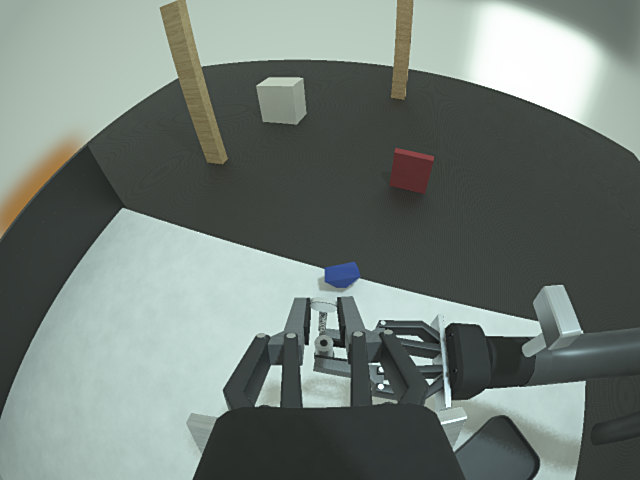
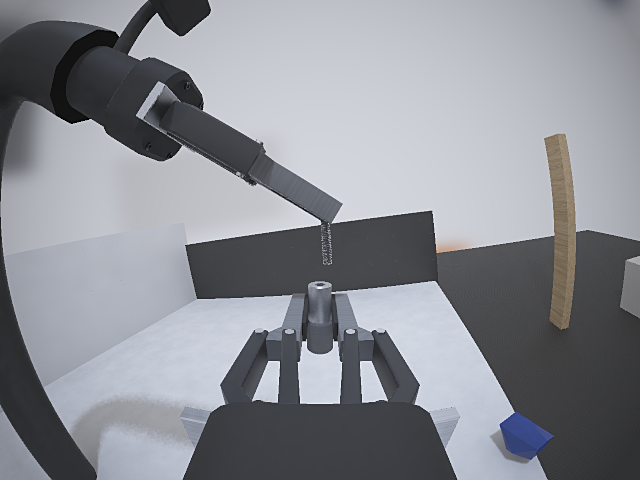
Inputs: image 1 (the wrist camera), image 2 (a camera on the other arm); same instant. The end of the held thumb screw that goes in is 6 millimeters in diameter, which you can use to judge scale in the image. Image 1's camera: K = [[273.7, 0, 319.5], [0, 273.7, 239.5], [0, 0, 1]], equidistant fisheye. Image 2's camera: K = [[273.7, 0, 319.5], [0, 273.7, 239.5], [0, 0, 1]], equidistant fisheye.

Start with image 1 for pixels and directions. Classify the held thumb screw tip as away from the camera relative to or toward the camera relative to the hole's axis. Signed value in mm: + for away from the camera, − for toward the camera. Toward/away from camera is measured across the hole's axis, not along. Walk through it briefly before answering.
Image 1: tip at (321, 329), hole at (323, 342)
Image 2: tip at (327, 263), hole at (319, 284)
Let g be the gap along the axis, d the offset away from image 1's camera, and s the offset to the right in image 1
s ≈ -1.1 mm
In image 1 it looks 10.5 mm out along the axis: 0.43 g + 0.9 d + 0.01 s = 10.5
In image 2 it looks 13.5 mm out along the axis: 0.96 g + 0.05 d - 0.28 s = 13.5
Solving: g = 13.5 mm, d = 5.2 mm
=> 5.2
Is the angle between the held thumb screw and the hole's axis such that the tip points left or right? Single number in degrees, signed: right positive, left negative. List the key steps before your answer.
Tip at (321, 329)
30 mm back along its center line: (323, 311)
If it were straight, that would be at (321, 308)
The difference has a component of 2.3 px right
At about 1.47 px/mm, that's 2.3 / 1.47 = 1.6 mm
Its back end leans asin(1.6 / 30) = 3° that way, so its tip points left
=> -3
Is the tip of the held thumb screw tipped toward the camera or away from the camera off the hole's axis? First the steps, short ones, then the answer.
Tip at (321, 329)
30 mm back along its center line: (323, 311)
If it were straight, that would be at (321, 308)
The difference has a component of 2.8 px toward the camera
At about 1.23 px/mm, that's 2.8 / 1.23 = 2.3 mm
Its back end leans asin(2.3 / 30) = 4° that way, so its tip points away from the camera
=> away
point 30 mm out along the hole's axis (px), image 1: (323, 325)
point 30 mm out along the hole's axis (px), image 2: (319, 238)
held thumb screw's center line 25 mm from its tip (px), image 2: (325, 224)
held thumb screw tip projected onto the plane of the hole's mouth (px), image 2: (327, 283)
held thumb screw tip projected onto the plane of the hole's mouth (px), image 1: (322, 337)
